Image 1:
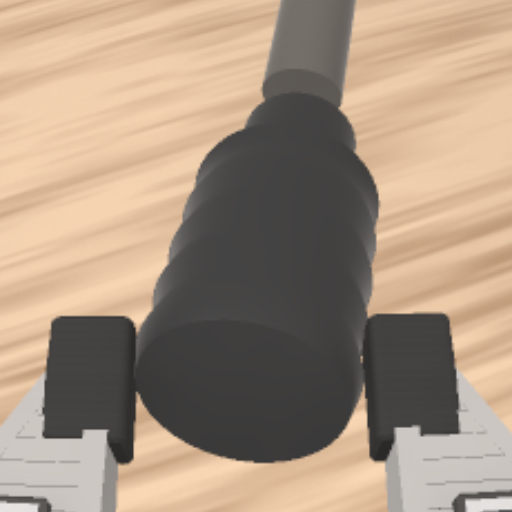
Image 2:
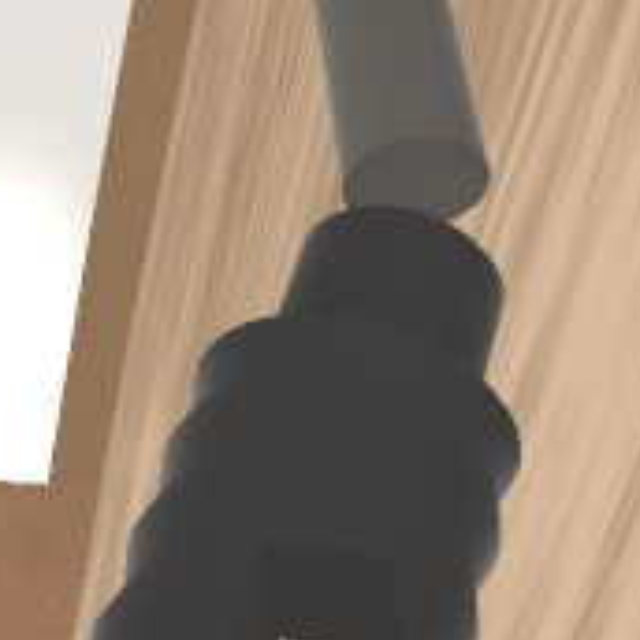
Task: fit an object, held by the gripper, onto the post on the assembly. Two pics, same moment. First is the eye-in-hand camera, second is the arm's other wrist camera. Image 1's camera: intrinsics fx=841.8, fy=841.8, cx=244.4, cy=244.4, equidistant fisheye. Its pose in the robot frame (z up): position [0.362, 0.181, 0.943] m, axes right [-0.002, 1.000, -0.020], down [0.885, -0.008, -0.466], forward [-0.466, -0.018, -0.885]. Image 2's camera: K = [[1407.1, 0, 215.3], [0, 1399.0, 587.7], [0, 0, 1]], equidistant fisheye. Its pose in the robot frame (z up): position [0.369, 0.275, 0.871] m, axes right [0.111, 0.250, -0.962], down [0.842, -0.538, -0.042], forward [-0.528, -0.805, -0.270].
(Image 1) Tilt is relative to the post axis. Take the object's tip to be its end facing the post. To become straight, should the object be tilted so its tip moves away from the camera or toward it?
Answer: It should be tilted so its tip moves toward the camera.
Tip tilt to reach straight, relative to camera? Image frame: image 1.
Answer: 22° toward the camera.
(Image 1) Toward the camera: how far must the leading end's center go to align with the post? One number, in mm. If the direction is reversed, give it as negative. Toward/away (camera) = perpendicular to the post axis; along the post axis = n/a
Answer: -4
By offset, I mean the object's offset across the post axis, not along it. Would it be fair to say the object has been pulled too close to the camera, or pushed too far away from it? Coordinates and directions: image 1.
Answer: pulled
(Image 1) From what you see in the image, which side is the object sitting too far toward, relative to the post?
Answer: The right
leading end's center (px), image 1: (299, 141)
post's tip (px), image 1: (301, 95)
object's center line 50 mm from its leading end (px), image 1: (254, 342)
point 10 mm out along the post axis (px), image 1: (294, 136)
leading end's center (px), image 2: (401, 279)
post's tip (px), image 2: (416, 184)
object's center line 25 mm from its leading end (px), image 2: (337, 484)
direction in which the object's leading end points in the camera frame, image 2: [0.30, -0.84, 0.45]
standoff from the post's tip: 14 mm
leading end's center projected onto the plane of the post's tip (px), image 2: (383, 171)
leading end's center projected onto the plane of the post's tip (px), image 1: (309, 82)
